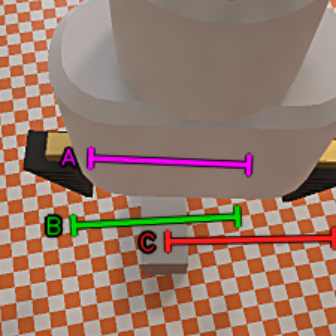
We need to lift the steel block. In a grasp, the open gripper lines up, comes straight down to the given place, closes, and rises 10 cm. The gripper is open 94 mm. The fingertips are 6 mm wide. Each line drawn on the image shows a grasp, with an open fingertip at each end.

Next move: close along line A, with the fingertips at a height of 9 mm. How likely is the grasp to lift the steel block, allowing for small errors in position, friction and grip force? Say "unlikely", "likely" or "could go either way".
unlikely
